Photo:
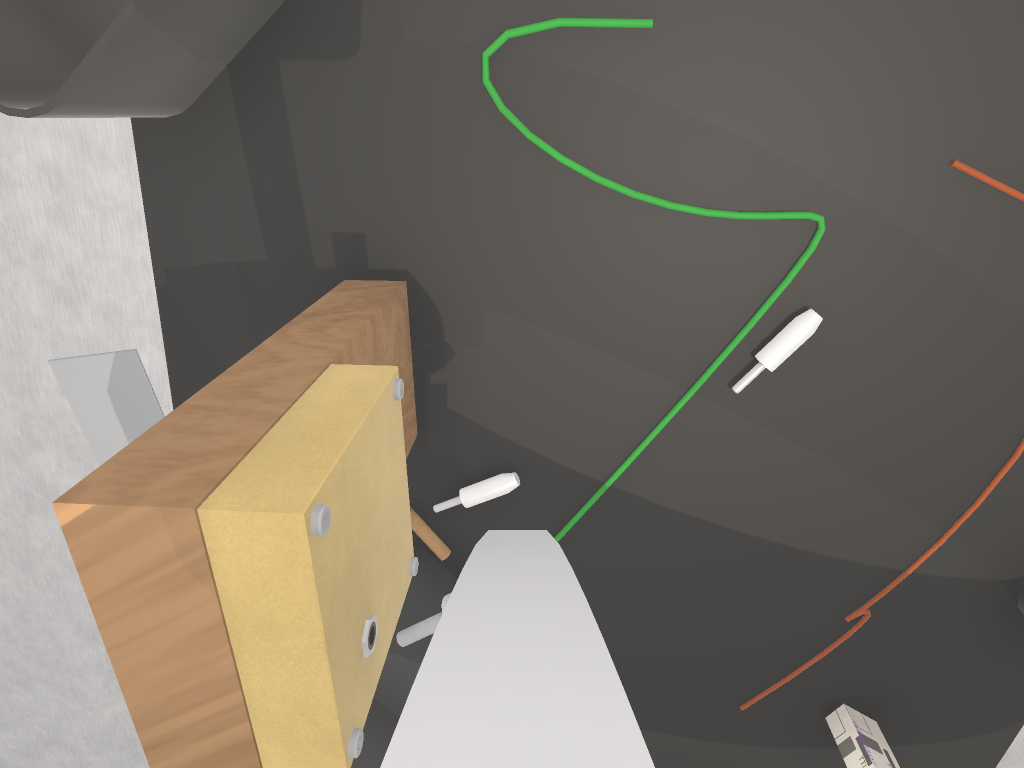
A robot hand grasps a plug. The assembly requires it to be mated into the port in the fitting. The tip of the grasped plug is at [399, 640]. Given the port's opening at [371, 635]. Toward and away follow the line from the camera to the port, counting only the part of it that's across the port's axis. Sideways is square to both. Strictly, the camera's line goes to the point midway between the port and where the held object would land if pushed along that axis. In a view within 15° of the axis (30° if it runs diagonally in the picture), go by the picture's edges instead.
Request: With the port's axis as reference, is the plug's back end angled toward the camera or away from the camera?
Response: Toward
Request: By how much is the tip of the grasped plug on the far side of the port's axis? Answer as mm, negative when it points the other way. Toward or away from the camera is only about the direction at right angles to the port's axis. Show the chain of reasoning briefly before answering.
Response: Tip at [399, 640], port at [371, 635]
Gap along the axis ≈ 8.1 mm
Pushed straight in, it lands at [369, 638]
Its miss has a component of 1.7 px toward the camera
Scale that way ≈ 0.98 px/mm
Offset = 1.7 / 0.98 = 1.7 mm
Answer: -1.7
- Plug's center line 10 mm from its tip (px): [429, 626]
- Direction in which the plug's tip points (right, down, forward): [-0.83, 0.48, 0.28]
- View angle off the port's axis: 75 degrees
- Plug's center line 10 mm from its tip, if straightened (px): [436, 642]
